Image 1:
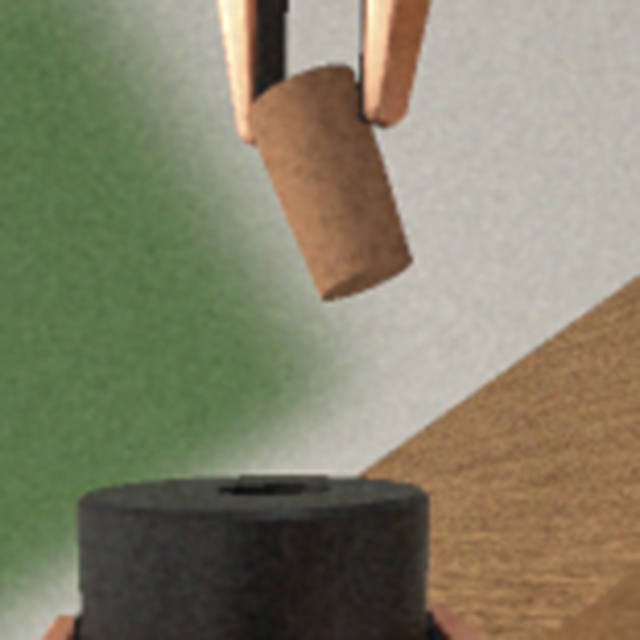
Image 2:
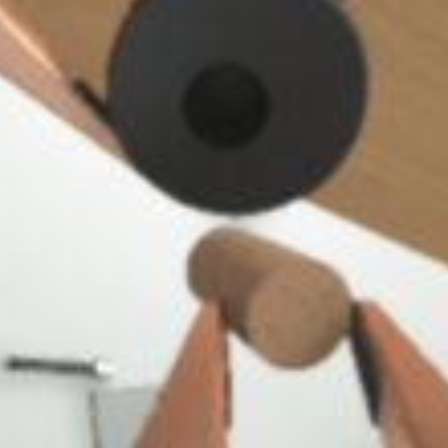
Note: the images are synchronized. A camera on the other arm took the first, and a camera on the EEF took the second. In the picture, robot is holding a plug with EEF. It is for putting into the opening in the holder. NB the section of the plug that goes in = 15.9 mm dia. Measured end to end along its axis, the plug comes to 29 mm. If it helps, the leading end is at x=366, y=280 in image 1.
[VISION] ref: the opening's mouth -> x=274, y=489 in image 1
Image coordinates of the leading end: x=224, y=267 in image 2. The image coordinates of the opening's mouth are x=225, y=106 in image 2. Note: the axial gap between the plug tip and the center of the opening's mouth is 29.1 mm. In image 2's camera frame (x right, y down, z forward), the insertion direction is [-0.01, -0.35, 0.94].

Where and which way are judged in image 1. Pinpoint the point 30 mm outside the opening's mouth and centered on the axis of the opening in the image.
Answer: x=271, y=268
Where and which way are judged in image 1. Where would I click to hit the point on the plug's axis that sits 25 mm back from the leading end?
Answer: x=309, y=122
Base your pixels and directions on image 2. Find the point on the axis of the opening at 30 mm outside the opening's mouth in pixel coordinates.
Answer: x=230, y=144
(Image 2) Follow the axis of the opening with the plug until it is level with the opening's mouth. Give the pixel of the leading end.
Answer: x=220, y=216
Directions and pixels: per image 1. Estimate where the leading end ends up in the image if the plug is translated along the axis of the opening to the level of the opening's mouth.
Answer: x=365, y=477
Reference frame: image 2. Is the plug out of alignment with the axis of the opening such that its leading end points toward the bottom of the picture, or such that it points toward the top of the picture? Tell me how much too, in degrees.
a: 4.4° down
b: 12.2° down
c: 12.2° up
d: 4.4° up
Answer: a
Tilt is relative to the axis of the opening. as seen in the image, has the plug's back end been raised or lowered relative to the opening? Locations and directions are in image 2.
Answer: it's been raised.
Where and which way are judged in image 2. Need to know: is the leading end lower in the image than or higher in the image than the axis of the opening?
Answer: Lower
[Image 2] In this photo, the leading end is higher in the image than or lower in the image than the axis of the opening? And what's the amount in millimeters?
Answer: Lower, 21.2 mm
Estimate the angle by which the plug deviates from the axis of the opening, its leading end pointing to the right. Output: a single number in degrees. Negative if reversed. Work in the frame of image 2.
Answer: -20.8
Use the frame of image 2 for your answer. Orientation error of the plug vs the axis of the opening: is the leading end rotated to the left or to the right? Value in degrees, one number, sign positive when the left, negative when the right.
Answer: 20.8
